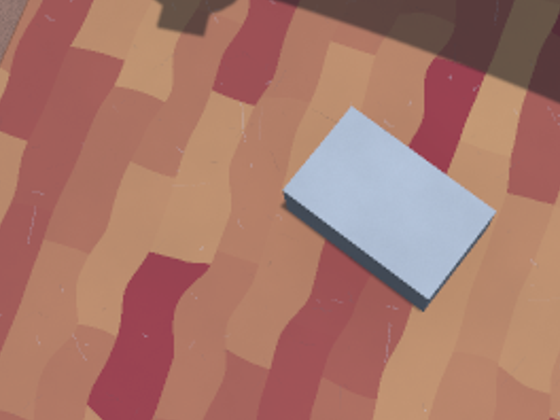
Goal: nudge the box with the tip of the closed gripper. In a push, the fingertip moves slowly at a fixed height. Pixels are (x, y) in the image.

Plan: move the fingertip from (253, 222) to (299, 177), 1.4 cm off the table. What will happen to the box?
It slides, and turns clockwise by about 15° (seen from above).
